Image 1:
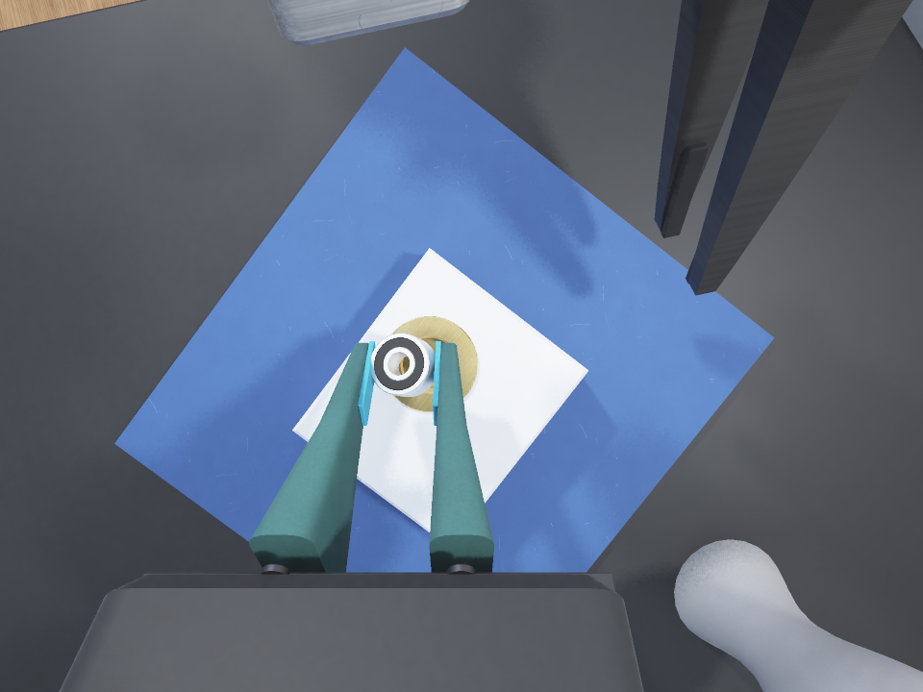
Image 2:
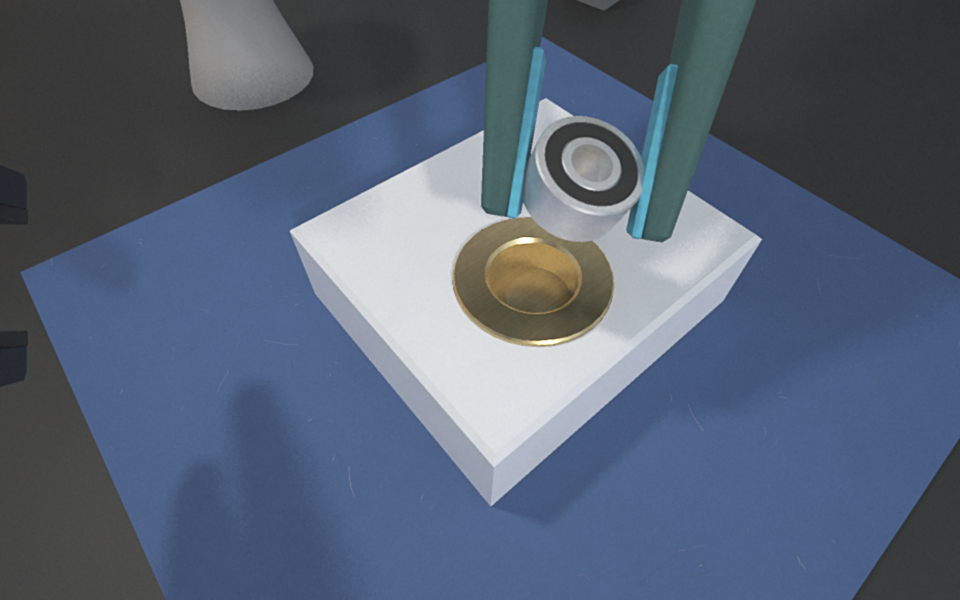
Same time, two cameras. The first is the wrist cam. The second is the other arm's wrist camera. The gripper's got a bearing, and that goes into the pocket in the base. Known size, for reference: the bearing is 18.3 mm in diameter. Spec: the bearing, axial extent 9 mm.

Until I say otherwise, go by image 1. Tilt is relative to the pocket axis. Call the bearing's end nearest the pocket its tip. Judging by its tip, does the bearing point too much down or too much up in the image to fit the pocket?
down
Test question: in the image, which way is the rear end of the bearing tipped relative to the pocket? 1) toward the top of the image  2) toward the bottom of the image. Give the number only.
1
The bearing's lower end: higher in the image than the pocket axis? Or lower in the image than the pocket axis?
higher
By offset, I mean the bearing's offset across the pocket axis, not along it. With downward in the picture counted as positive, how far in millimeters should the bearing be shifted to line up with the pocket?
+1.5 mm
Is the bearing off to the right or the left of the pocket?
It's off to the left.
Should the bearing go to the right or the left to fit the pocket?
It should go to the right.
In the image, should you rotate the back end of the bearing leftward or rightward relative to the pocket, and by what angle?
Rightward, 14°
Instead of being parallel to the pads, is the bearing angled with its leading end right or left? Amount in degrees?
right, 14°
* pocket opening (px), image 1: [429, 364]
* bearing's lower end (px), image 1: [409, 367]
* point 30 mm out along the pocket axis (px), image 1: [423, 373]
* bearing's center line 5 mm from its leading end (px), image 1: [403, 365]
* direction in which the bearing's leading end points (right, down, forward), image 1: [0.25, 0.14, 0.96]
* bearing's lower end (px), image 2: [571, 193]
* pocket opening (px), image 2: [533, 273]
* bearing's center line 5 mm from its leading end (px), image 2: [582, 177]
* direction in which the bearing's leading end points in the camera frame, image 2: [-0.21, 0.36, 0.91]
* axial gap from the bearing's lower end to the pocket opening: 24.9 mm
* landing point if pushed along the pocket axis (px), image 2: [554, 283]
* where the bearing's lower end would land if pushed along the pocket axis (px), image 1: [416, 360]
